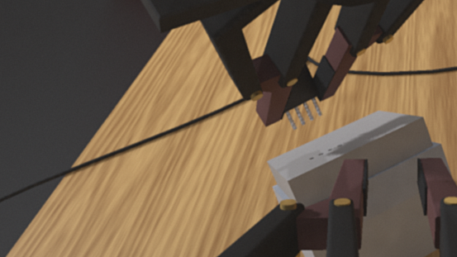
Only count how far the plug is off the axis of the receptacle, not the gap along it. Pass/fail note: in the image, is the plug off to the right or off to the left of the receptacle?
Off to the left
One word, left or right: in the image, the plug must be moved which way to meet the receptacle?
right
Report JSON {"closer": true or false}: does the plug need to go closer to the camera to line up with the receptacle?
{"closer": true}
